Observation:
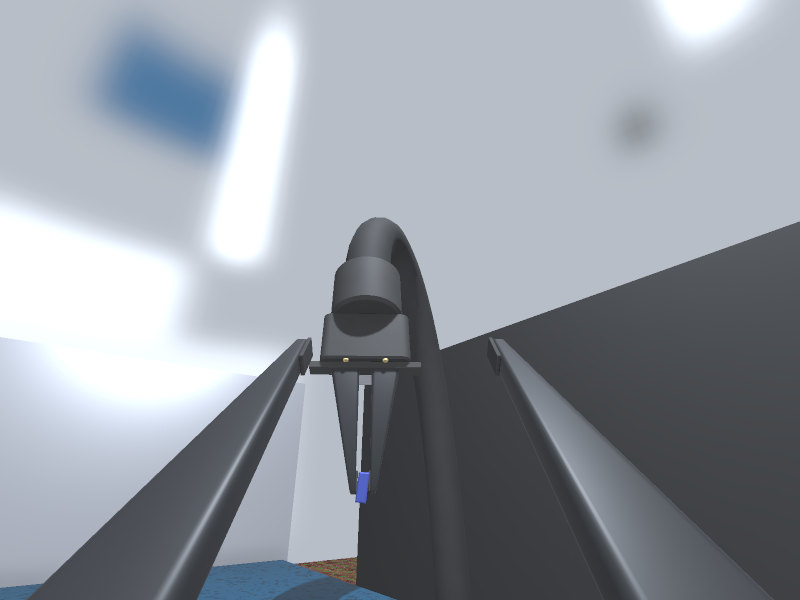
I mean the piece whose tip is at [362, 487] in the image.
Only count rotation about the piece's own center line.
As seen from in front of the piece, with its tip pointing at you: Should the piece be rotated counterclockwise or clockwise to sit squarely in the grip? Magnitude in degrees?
counterclockwise, 6°
